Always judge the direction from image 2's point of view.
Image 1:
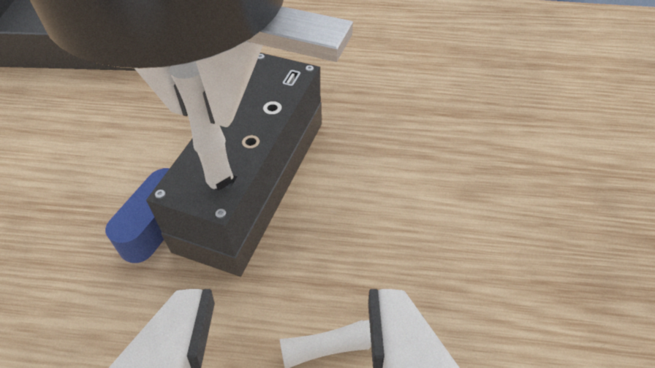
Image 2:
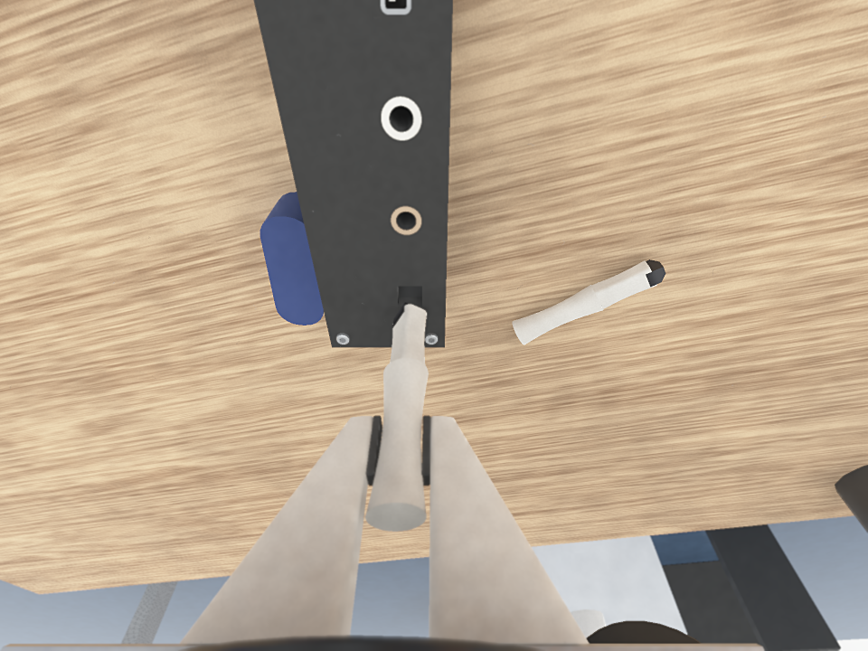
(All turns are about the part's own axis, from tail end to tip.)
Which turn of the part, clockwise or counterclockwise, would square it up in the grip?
Counterclockwise
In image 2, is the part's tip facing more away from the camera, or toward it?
Away
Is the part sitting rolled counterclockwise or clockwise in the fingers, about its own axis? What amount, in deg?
Clockwise, 30°
